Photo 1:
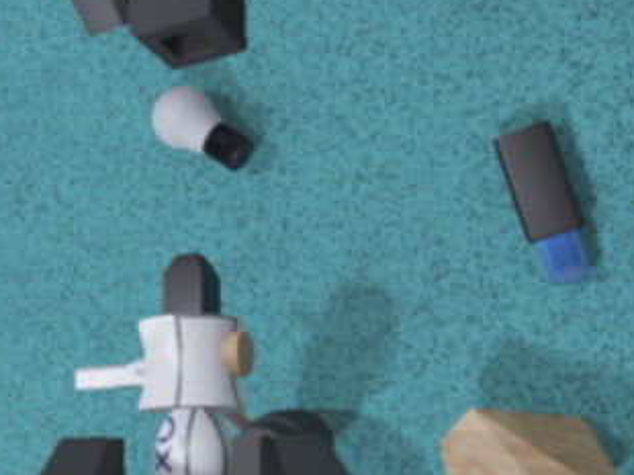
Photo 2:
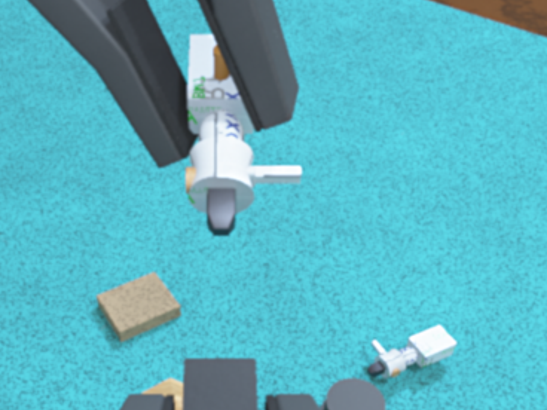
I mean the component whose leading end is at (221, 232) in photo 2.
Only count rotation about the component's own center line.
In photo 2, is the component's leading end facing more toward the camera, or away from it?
Toward

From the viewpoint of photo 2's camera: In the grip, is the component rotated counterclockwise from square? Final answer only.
No
